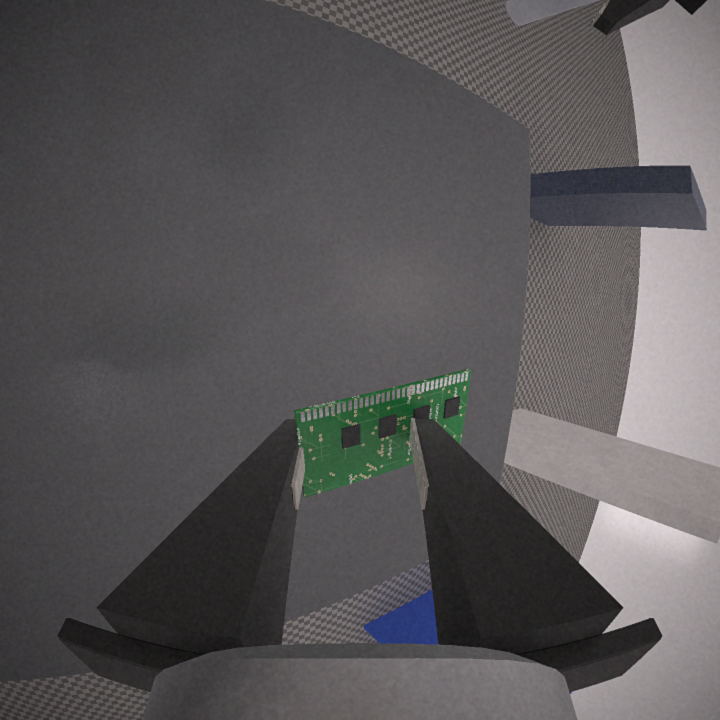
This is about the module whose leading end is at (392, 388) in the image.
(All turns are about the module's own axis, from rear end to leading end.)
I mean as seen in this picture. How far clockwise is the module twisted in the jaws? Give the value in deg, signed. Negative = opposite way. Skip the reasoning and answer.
-25.7

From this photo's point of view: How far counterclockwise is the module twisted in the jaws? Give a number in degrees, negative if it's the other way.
25.7

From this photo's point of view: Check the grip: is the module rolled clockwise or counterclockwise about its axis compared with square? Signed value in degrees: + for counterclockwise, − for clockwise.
25.7
